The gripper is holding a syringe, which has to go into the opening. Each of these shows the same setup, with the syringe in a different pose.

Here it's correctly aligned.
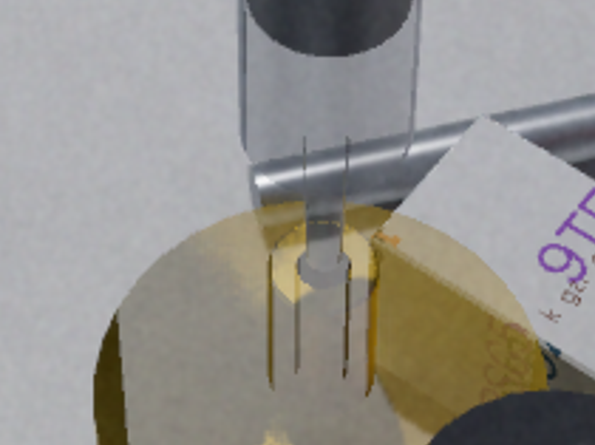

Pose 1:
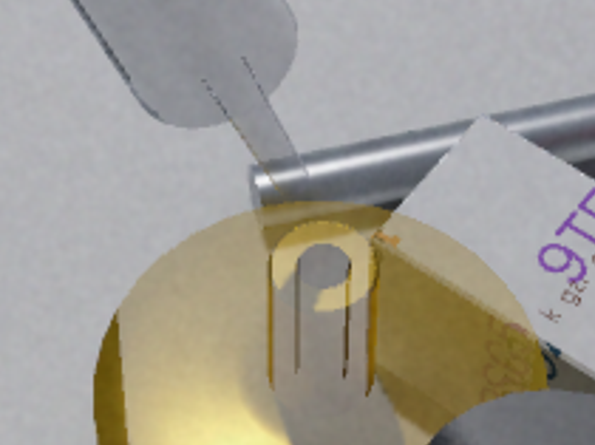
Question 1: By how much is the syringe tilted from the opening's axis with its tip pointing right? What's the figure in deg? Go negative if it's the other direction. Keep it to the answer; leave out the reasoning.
19
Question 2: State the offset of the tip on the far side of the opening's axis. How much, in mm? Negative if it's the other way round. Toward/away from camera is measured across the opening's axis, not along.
3
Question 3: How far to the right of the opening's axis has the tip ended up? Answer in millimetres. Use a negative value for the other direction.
-3
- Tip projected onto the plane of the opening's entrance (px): (291, 244)

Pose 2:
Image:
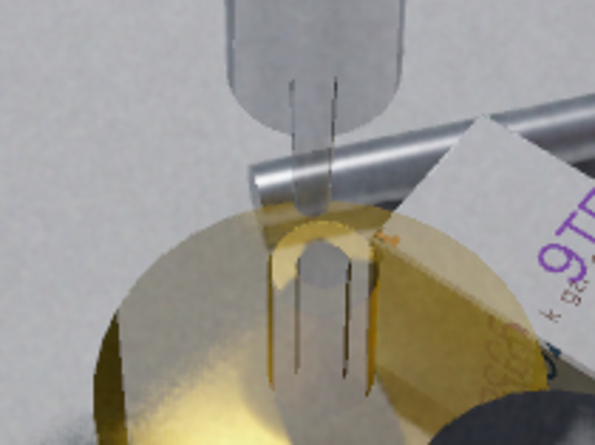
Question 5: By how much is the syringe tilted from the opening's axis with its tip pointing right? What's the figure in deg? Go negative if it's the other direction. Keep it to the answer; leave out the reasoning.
0
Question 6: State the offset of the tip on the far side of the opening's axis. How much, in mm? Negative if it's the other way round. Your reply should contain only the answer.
4
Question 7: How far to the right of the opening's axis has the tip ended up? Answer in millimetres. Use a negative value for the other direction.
-1
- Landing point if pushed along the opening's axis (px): (311, 234)

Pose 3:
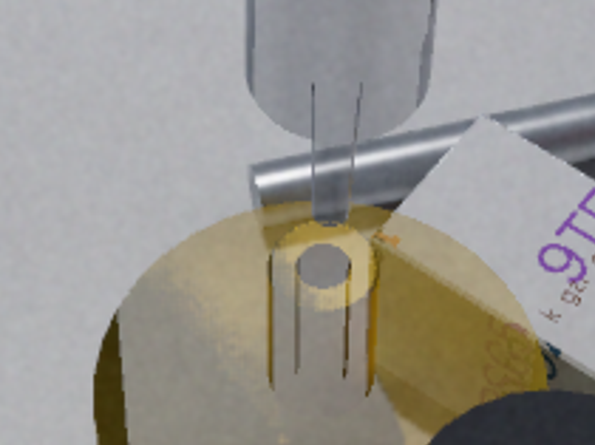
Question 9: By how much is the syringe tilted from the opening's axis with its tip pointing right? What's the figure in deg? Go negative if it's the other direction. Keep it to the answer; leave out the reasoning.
-1
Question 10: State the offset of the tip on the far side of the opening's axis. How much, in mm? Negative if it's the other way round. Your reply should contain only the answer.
-5
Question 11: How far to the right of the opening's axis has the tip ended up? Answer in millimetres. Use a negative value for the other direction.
1
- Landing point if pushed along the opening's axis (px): (328, 306)
